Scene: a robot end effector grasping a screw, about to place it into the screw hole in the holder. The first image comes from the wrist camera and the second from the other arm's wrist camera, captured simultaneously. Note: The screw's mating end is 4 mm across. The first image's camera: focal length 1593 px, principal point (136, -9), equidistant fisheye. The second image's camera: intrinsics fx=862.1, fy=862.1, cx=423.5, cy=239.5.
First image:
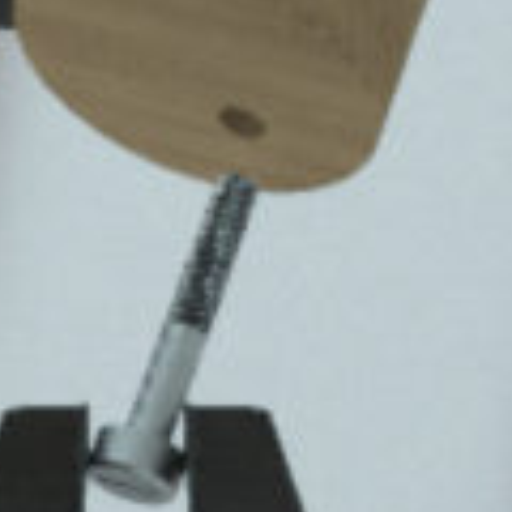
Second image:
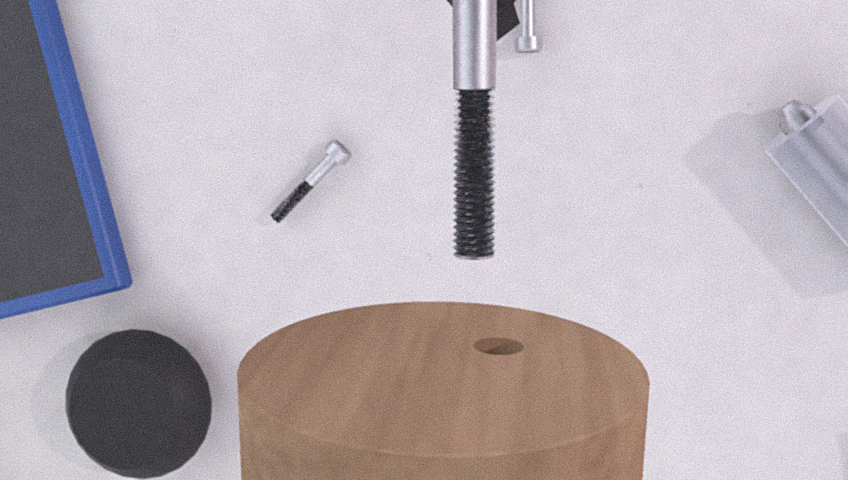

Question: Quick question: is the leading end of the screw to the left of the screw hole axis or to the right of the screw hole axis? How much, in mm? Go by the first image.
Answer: right, 2 mm
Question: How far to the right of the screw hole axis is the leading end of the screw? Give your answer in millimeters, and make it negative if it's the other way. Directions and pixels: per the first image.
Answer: 2
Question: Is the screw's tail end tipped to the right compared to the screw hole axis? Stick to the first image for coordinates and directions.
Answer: yes
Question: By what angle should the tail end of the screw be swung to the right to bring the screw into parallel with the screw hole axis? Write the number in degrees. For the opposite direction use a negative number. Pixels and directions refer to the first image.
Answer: -2
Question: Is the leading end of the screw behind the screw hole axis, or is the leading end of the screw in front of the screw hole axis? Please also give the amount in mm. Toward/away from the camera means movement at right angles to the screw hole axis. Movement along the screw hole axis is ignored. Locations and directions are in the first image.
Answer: in front, 3 mm
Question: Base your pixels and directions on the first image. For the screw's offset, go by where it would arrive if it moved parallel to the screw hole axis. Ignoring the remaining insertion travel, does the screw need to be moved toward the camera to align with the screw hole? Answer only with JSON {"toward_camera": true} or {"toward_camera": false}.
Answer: {"toward_camera": false}
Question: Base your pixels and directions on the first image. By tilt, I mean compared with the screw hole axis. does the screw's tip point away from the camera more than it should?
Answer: yes
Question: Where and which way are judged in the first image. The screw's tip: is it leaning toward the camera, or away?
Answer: away
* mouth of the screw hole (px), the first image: (241, 123)
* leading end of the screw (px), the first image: (238, 184)
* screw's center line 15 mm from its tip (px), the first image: (185, 331)
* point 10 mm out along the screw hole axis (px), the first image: (203, 213)
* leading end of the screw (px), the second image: (474, 255)
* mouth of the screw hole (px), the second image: (498, 346)
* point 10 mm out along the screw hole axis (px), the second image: (502, 239)
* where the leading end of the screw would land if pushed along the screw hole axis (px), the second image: (472, 335)
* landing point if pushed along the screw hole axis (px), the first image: (267, 113)
